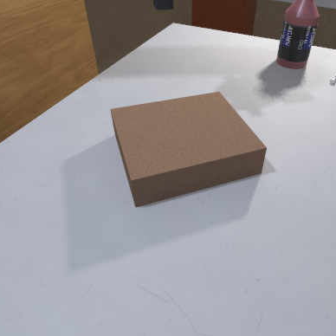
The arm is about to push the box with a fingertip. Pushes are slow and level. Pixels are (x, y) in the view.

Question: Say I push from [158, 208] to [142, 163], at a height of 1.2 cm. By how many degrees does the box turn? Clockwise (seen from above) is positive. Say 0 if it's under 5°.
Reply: 26
